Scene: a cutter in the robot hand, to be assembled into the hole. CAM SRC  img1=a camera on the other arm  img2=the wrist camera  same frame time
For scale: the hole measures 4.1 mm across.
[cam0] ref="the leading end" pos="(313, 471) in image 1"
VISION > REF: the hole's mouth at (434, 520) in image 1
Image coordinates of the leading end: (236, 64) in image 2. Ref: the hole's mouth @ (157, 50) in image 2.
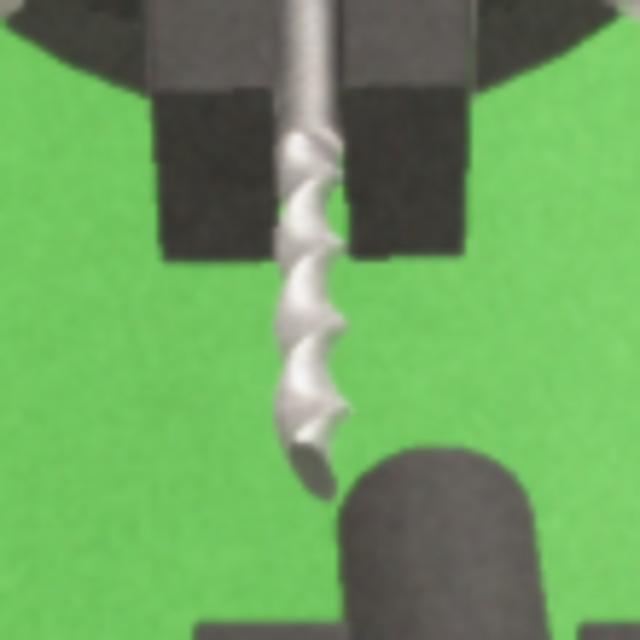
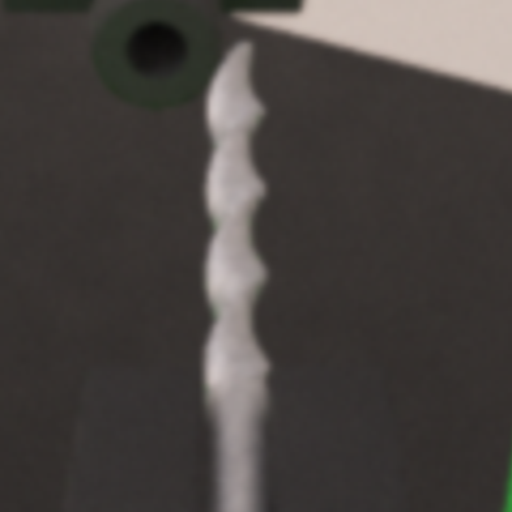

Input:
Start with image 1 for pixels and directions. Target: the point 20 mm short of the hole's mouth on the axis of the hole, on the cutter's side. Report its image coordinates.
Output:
(408, 274)
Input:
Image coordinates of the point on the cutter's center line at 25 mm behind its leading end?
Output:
(310, 236)
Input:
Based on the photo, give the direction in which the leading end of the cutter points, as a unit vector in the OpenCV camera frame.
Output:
[0.04, 0.51, -0.86]
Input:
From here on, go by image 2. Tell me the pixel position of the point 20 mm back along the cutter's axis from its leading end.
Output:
(237, 241)
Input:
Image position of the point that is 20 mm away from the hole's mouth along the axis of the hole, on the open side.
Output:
(159, 184)
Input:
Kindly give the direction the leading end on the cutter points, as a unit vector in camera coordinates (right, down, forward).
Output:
[0.02, -0.61, 0.79]
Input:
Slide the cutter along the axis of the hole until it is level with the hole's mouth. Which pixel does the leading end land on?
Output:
(234, 43)
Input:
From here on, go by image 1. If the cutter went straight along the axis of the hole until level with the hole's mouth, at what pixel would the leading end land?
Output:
(316, 517)
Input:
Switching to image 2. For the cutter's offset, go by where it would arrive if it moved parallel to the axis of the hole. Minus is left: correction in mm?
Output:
-5.1 mm
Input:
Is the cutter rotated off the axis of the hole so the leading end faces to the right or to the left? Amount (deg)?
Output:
2° right
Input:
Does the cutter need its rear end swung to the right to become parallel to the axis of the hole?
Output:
Yes
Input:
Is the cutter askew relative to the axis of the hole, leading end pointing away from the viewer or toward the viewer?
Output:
Toward
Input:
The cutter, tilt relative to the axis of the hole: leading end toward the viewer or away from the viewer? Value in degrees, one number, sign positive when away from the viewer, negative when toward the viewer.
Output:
-7
